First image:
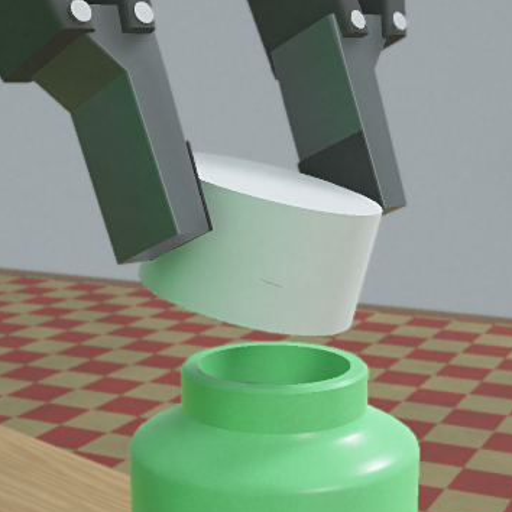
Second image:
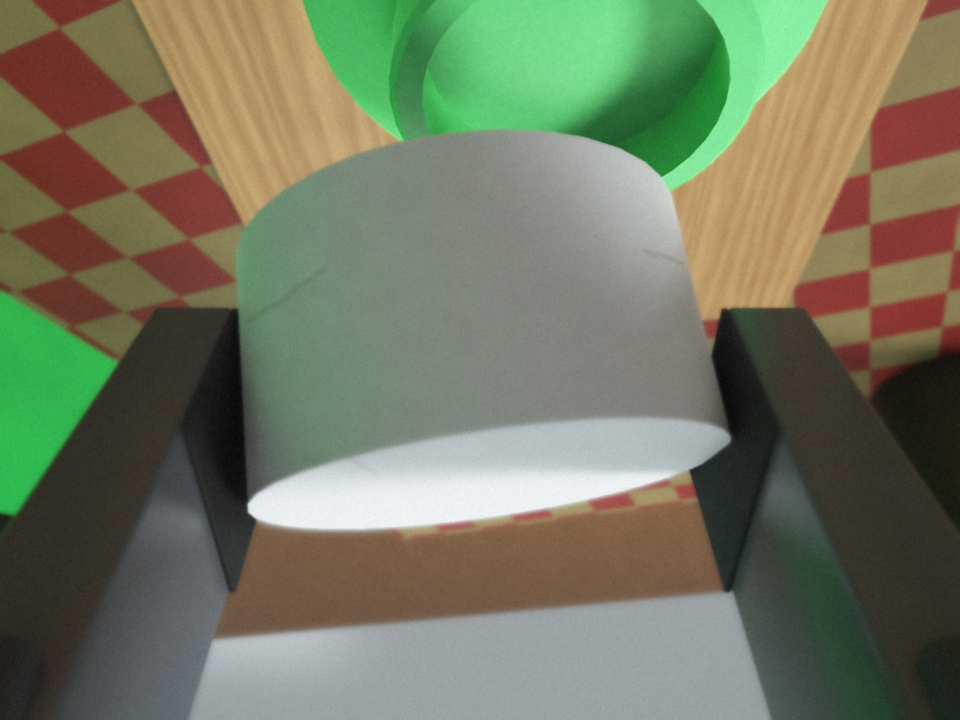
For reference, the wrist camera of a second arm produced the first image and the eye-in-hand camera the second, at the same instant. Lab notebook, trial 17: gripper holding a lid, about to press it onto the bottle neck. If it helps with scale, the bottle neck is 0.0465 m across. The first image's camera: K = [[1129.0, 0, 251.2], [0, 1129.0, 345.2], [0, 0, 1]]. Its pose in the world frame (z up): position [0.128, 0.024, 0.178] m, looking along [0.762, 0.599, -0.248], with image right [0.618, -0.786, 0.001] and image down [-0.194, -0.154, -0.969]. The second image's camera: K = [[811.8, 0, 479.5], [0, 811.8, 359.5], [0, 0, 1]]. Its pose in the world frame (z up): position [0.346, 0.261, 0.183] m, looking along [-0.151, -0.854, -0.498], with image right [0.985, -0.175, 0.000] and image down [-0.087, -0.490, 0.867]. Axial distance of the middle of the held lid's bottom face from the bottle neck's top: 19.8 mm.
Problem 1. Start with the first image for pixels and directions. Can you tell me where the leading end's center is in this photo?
(244, 297)
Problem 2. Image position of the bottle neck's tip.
(274, 363)
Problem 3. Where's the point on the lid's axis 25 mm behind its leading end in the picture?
(270, 193)
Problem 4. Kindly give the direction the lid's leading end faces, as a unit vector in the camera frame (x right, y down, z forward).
[-0.23, 0.93, 0.29]
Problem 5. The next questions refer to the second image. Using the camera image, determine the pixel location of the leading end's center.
(458, 255)
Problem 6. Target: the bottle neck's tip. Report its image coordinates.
(573, 104)
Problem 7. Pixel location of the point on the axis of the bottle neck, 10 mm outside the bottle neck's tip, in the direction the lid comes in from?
(578, 163)
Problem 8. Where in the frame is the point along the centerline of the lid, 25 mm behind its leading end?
(488, 460)
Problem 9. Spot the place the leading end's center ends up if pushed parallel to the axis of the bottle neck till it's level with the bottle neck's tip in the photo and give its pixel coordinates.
(460, 134)
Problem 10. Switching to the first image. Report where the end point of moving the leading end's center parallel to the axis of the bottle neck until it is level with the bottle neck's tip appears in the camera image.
(244, 378)
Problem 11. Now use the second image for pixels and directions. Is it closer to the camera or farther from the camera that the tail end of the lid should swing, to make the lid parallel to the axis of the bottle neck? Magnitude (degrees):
closer, 12°
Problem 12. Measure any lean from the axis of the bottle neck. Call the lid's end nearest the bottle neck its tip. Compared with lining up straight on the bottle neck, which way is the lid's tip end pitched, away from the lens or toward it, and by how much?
Toward the lens, 12°
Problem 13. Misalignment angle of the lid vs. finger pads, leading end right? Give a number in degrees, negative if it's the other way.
-8
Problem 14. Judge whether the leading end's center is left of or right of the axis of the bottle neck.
left
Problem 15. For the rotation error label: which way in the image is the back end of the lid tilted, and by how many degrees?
Right, 7°
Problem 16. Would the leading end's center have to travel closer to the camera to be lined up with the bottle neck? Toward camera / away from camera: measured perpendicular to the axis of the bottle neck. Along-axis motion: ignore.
yes
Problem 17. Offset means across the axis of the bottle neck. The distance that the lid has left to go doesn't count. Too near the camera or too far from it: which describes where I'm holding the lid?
Too far from it.
